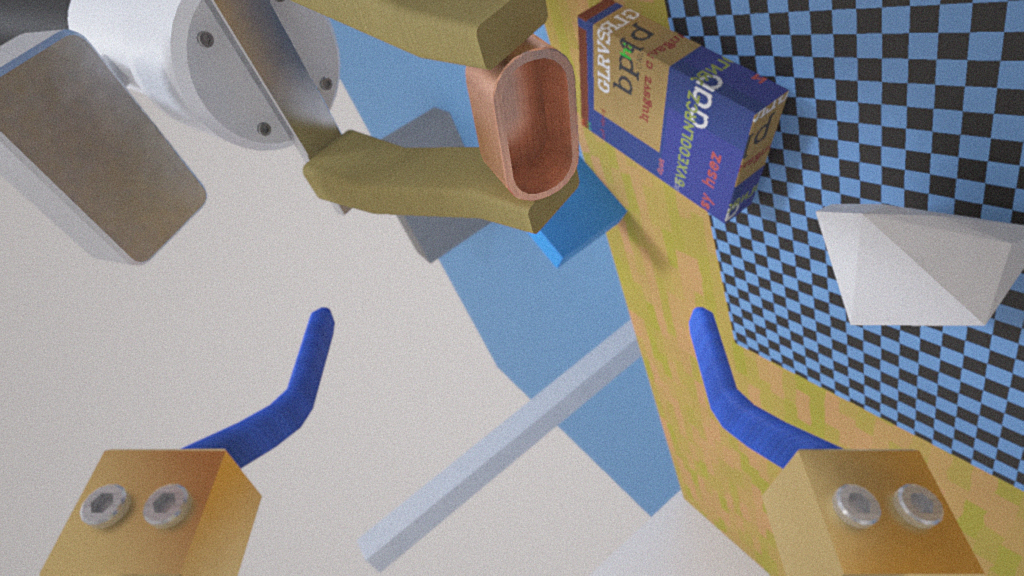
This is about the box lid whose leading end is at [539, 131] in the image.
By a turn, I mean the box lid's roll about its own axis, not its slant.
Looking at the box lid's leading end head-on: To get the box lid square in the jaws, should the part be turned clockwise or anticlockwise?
anticlockwise
